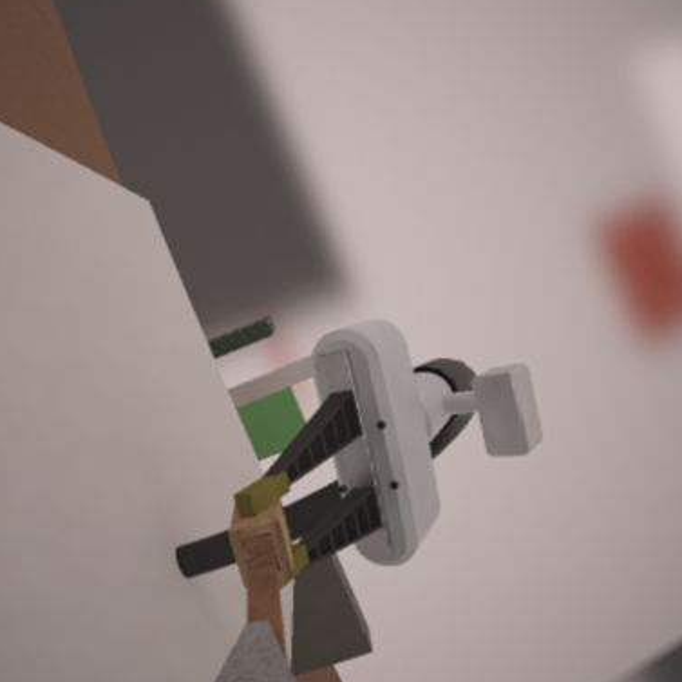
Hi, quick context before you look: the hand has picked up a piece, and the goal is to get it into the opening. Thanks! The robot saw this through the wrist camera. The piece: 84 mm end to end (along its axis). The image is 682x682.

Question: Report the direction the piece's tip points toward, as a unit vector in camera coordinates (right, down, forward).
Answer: [-0.01, 0.01, 1.00]
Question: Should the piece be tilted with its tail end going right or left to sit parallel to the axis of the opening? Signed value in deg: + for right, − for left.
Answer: -2
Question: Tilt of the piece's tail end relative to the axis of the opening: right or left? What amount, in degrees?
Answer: Right, 2°
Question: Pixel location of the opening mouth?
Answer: [261, 555]
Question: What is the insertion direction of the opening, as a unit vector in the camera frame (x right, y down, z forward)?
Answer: [0.02, 0.00, 1.00]
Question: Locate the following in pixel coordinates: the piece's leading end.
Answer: [262, 554]
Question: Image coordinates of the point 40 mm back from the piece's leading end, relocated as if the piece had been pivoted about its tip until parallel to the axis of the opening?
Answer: [260, 608]
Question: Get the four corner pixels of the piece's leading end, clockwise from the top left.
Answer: [247, 538], [271, 535], [277, 569], [253, 573]
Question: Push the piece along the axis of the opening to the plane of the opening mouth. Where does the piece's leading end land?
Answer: [262, 546]
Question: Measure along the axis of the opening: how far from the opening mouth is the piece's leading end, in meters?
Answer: 0.007 m
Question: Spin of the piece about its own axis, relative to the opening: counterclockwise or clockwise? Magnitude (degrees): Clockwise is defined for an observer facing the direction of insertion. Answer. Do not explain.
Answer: Clockwise, 5°
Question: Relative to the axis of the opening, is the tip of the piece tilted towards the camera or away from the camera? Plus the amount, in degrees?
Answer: Away, 1°
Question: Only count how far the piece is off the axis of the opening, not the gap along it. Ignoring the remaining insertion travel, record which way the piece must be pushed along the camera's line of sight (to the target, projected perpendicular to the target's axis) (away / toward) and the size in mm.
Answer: Away, 4 mm
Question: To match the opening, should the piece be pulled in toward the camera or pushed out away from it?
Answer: Pushed out
